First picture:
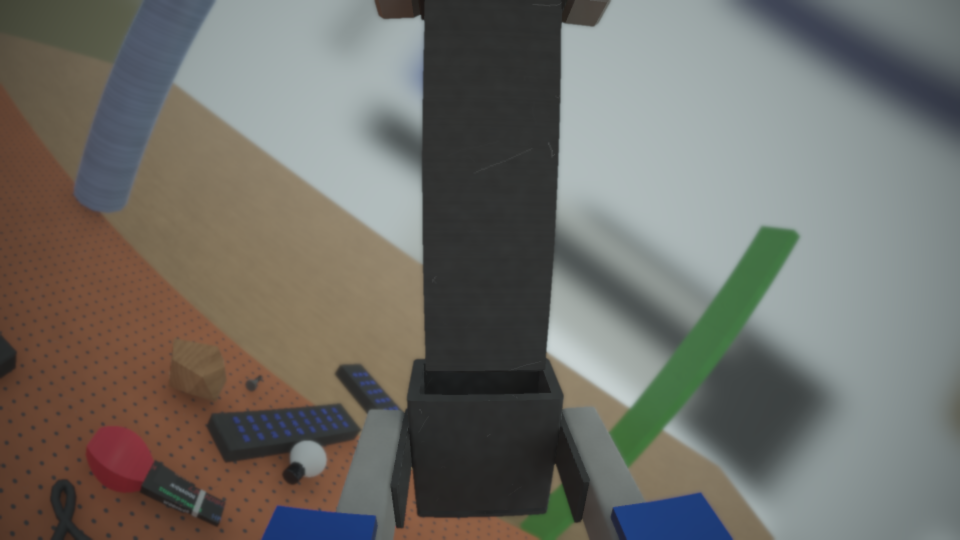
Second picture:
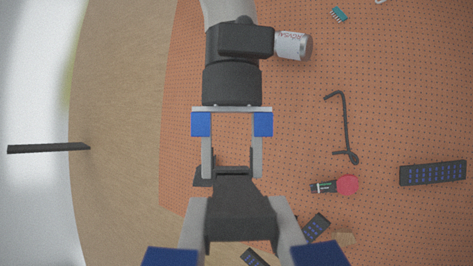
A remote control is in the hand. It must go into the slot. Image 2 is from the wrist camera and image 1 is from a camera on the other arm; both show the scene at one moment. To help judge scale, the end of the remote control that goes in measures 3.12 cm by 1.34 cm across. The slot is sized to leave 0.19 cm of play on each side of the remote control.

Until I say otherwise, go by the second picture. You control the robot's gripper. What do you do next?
It's lined up and straight, so slide it straight in.
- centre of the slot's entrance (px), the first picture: [484, 378]
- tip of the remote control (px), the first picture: [484, 362]
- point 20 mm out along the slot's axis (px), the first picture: [485, 311]
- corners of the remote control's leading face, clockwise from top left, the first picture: [432, 352], [533, 352], [540, 371], [430, 372]
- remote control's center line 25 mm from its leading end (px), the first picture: [486, 274]
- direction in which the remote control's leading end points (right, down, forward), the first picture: [-0.02, 0.96, 0.28]
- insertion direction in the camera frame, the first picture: [-0.02, 0.96, 0.28]
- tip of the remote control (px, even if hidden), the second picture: [232, 181]
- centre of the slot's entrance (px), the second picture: [232, 180]
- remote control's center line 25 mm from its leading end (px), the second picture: [233, 186]
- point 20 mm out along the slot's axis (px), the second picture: [233, 184]
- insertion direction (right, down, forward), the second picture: [-0.05, 0.06, 1.00]
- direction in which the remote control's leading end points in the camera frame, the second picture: [-0.05, 0.06, 1.00]
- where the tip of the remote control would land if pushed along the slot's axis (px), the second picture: [232, 180]
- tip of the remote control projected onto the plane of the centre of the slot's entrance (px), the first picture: [484, 378]
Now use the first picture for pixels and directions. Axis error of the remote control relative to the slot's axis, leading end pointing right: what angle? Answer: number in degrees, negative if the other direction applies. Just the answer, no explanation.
0
